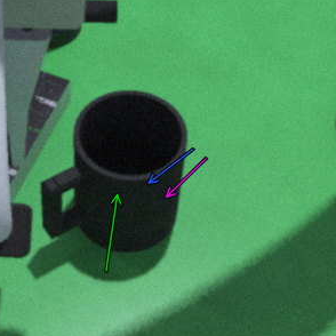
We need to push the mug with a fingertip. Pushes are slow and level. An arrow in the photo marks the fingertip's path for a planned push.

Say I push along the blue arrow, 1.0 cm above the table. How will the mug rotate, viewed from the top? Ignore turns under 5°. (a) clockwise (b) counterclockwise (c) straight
c
